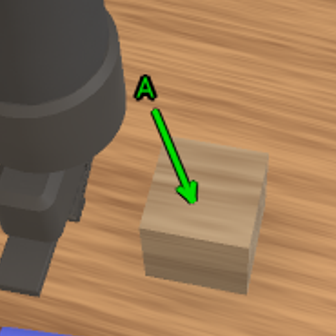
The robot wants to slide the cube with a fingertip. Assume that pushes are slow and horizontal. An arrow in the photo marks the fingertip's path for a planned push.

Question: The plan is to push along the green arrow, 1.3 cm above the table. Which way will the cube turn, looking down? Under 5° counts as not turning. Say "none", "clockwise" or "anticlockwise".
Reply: anticlockwise
